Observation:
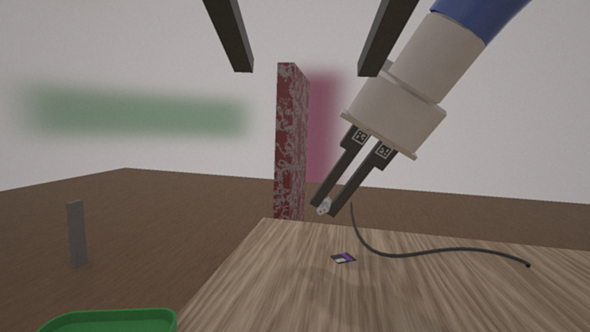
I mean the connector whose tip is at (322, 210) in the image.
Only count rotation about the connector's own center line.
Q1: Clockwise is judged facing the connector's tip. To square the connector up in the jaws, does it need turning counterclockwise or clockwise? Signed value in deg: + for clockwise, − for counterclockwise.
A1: -25
